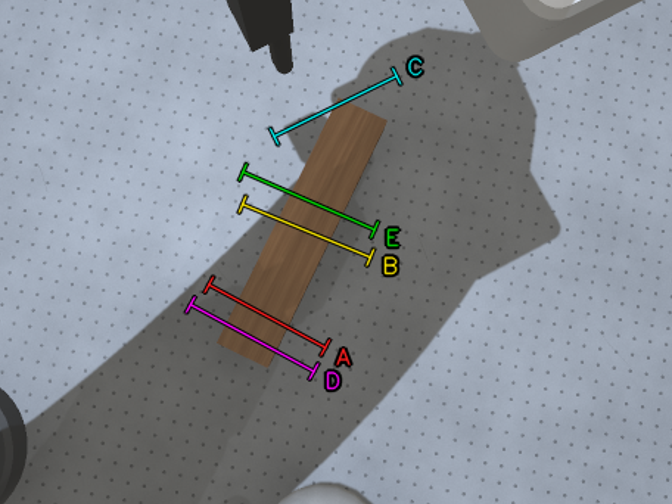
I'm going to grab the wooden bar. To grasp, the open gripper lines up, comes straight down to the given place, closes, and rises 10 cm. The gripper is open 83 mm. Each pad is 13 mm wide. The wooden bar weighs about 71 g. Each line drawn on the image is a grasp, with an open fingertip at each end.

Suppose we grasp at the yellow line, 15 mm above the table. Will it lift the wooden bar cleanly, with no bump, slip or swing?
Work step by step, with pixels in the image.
Open fingertips: (242, 204) and (370, 257)
Way in: clear.
The fingers overlap it by 7 mm from their tips.
Width at the pads: 32 mm
Once gripped, the pads press on it head-on.
Weight: about 71 g
Center of mass: (304, 231), 1 mm horizontally from the middle of where it's gripped
The pads can hold that.
Answer: Yes
